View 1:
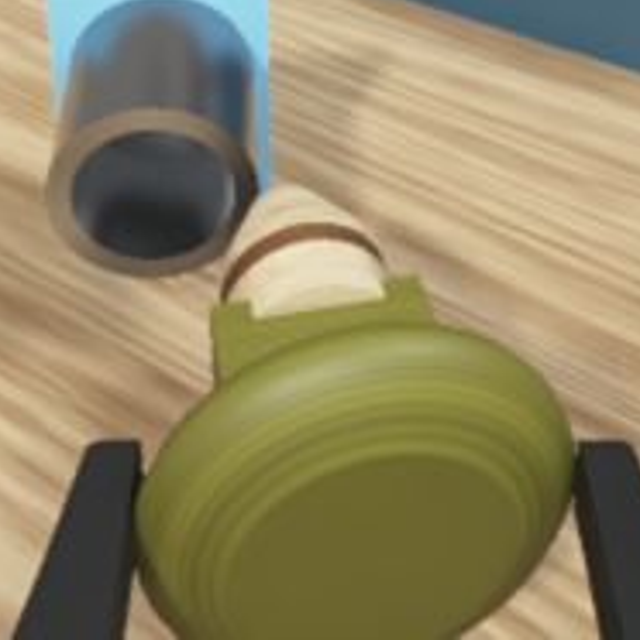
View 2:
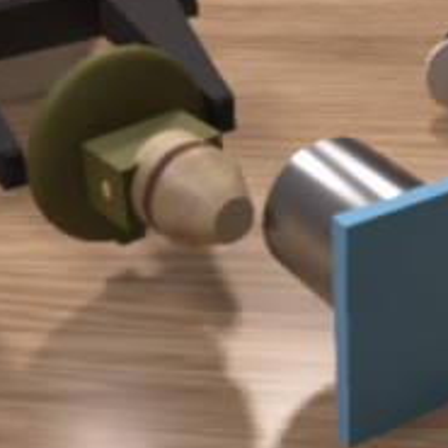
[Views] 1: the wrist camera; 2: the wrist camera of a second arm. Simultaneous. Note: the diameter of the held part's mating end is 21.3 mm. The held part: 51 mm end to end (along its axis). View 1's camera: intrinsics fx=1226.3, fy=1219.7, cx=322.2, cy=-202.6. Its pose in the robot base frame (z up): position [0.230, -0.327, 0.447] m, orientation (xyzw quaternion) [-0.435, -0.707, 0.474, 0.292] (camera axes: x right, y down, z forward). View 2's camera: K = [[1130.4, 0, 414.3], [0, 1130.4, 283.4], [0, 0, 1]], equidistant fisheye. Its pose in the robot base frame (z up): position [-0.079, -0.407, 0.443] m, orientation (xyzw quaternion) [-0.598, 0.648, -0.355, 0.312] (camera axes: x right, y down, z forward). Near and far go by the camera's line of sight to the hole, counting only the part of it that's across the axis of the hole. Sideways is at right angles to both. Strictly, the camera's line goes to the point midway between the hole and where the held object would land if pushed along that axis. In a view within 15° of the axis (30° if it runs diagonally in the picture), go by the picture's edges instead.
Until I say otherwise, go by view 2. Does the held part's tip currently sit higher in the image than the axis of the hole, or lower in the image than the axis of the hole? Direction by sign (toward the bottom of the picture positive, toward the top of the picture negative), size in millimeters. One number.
13.7
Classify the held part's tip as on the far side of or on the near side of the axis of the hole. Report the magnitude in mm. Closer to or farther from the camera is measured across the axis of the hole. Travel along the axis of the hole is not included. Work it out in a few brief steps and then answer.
View 2: tip at [234, 220], hole at [326, 205]
View 1: tip at [284, 214], hole at [152, 196]
Let g be the gap along the axis, d the offset away from view 2's camera, and s the offset downward in view 2
s ≈ 13.7 mm
In view 2 it looks 12.7 mm out along the axis: 0.68 g - 0.74 d + 0.03 s = 12.7
In view 1 it looks 1.8 mm out along the axis: 0.65 g + 0.63 d + 0.43 s = 1.8
Solving: g = 5.2 mm, d = -11.8 mm
Answer: Near side, 11.8 mm
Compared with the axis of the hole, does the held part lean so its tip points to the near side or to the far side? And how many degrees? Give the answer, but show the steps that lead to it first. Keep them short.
Tip at [234, 220]
50 mm back along its center line: [107, 138]
If it were straight, that would be at [132, 131]
The difference has a component of 15.4 px to the near side
At about 3.64 px/mm, that's 15.4 / 3.64 = 4.2 mm
Its rear end leans asin(4.2 / 50) = 5° that way, so its tip points to the far side
Answer: Far side, 5°
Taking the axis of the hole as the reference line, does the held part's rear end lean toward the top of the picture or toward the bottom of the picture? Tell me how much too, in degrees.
Down, 5°
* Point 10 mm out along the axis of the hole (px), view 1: [148, 247]
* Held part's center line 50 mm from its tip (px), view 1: [372, 554]
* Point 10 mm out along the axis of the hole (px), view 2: [300, 186]
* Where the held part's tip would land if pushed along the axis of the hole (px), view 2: [247, 231]
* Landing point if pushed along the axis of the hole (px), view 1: [282, 188]
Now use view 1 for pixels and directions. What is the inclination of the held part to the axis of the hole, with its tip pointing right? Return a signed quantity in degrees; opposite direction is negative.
-7
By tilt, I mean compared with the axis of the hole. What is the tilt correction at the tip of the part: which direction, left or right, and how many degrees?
Right, 7°
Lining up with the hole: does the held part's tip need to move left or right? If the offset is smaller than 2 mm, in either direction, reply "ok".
Left
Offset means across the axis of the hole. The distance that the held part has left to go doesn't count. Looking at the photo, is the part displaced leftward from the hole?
No
